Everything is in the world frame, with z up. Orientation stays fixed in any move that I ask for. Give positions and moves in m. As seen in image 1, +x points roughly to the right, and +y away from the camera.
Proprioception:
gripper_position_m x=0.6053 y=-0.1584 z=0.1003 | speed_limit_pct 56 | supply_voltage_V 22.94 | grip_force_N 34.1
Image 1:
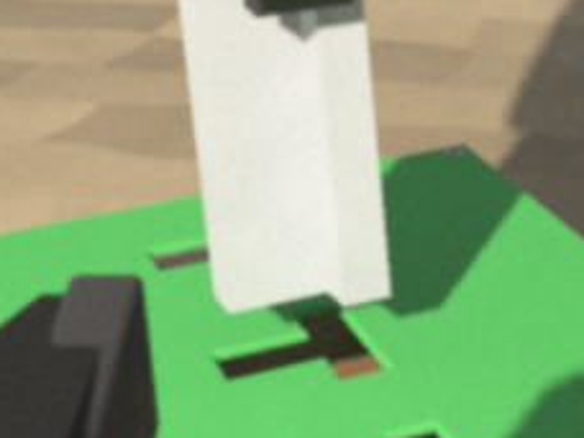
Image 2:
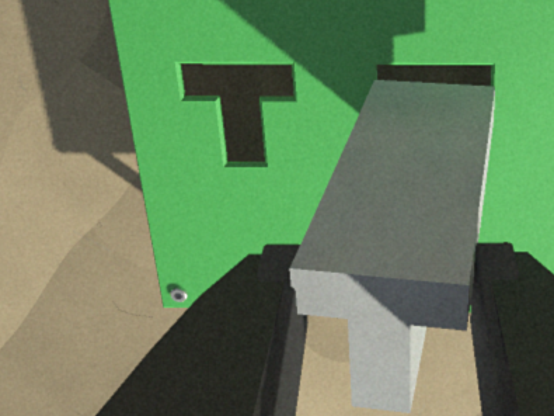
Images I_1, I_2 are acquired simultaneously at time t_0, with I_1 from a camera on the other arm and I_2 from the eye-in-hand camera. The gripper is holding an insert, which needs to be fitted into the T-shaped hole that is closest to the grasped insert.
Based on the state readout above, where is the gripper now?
x=0.6053 y=-0.1584 z=0.1003
